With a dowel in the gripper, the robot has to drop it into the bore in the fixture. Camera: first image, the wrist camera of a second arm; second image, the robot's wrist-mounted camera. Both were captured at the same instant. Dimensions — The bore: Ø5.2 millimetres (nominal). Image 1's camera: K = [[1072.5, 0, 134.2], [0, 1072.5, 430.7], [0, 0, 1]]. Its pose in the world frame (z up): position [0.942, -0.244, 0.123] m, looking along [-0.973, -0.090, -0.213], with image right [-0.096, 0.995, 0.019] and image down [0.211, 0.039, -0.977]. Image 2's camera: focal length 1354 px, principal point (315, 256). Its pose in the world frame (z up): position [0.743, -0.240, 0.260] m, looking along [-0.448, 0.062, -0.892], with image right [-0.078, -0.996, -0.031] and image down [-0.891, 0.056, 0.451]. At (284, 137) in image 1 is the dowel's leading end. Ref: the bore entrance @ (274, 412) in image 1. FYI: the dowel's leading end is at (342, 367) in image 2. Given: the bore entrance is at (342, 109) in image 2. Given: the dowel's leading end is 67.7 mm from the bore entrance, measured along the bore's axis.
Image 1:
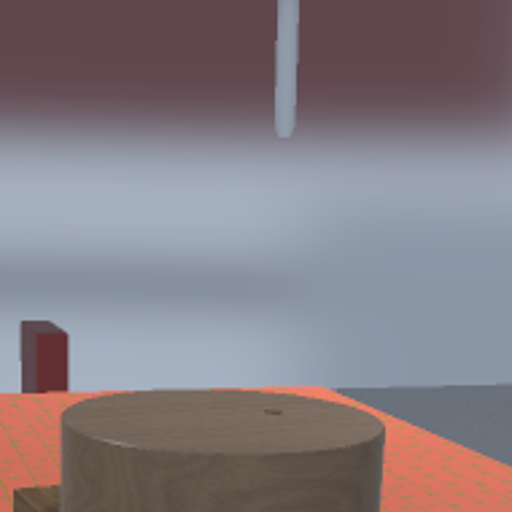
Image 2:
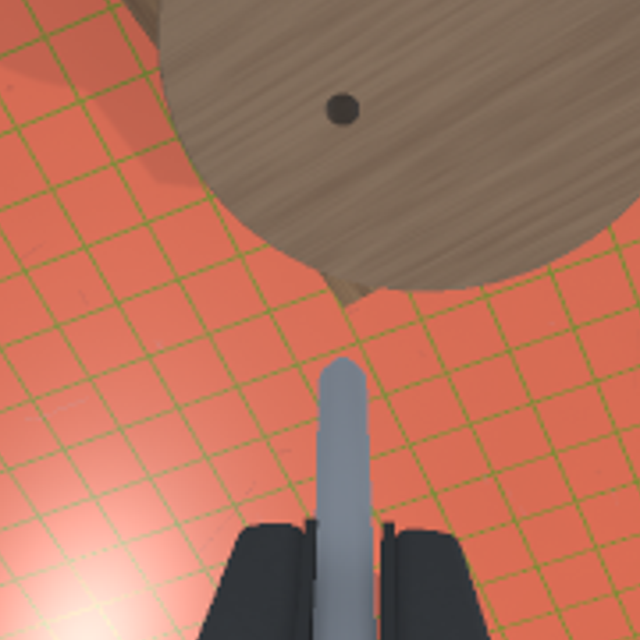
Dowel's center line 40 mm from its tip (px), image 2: (344, 626)
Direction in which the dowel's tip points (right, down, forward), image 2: [0.01, -0.44, 0.90]
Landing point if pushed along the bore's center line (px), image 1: (271, 409)
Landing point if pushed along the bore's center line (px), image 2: (348, 131)
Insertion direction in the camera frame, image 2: [0.03, -0.45, 0.89]

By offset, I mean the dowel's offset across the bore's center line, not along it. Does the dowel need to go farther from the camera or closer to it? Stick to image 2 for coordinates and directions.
Closer to the camera, by 3.4 mm.

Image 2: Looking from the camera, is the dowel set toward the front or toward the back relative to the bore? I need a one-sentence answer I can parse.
It is set toward the back.

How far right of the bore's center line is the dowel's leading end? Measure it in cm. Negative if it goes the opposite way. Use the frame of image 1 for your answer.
-0.08
